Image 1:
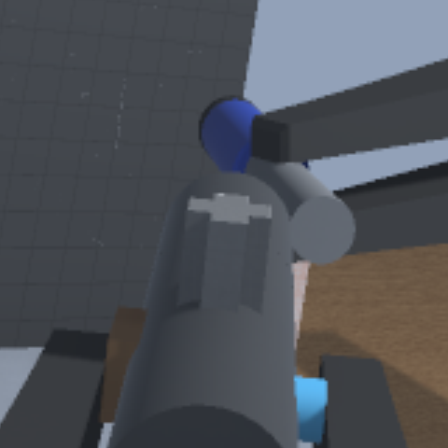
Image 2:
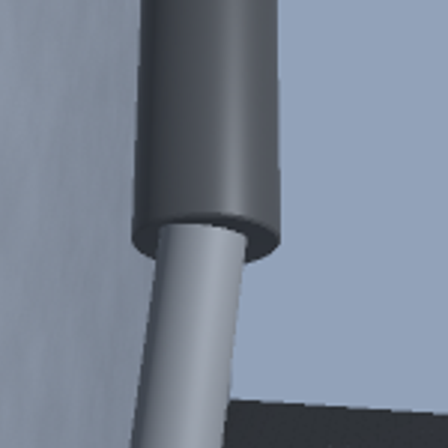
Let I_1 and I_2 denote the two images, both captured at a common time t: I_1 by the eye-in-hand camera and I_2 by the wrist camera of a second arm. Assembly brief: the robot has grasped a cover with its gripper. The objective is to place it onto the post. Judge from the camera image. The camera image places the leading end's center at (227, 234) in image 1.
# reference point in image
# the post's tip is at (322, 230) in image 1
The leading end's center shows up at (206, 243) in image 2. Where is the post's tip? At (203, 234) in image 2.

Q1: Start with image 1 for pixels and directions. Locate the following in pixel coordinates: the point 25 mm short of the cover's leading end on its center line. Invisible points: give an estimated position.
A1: (219, 312)
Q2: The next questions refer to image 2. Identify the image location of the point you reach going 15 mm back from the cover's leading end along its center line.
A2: (207, 118)
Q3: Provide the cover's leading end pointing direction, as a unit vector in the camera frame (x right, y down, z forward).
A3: [0.01, 0.86, -0.51]
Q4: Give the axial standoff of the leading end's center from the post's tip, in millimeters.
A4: 1.7
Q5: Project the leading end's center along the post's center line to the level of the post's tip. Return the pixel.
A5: (204, 258)
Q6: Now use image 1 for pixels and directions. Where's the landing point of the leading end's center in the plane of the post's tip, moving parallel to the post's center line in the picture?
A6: (226, 231)
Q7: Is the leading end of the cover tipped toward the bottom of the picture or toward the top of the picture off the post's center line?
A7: up
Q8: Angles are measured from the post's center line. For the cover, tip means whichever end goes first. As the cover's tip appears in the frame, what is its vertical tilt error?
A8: Tip tilted up
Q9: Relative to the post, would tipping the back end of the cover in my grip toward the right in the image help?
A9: Yes
